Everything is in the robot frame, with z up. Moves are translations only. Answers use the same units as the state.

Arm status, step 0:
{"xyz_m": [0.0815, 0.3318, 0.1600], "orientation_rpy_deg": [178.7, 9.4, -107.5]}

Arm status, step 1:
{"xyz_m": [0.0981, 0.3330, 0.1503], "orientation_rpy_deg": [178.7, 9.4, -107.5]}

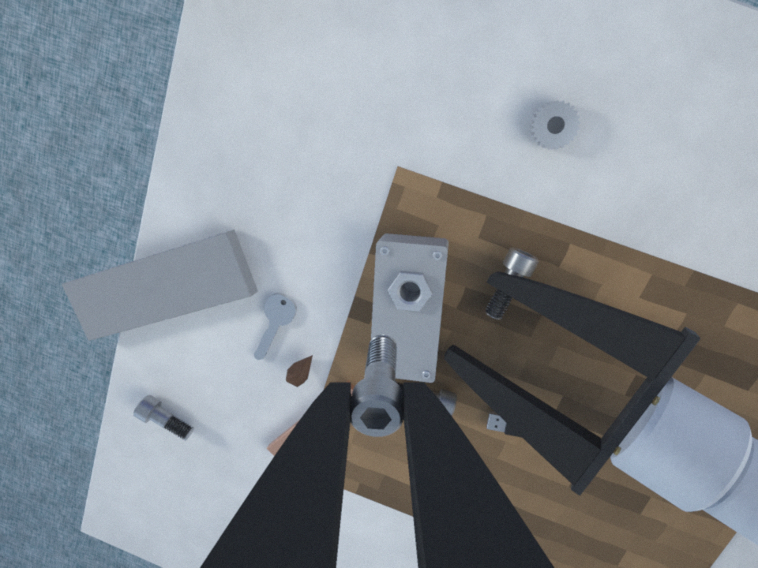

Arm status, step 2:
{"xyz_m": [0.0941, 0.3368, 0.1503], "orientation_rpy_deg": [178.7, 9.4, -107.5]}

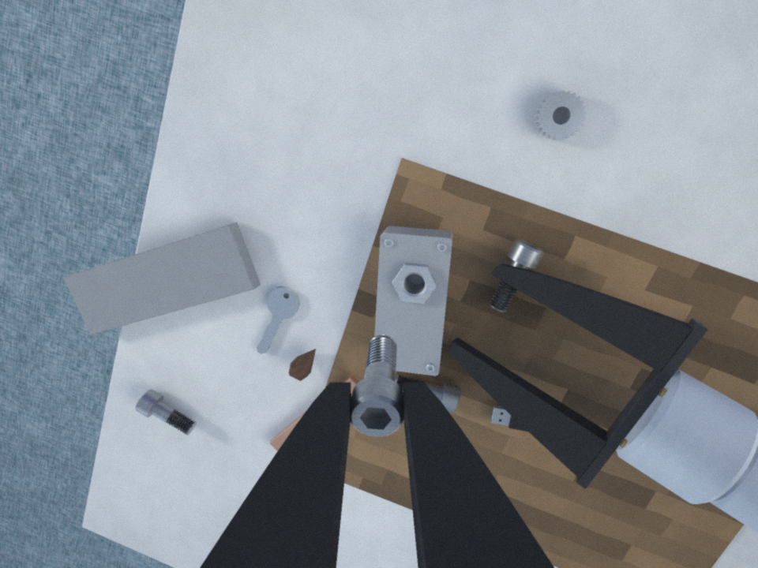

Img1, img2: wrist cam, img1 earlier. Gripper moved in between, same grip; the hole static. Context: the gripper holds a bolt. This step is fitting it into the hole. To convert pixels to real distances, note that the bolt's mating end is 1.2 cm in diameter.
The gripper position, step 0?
[0.0815, 0.3318, 0.1600]

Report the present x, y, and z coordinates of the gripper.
[0.0941, 0.3368, 0.1503]
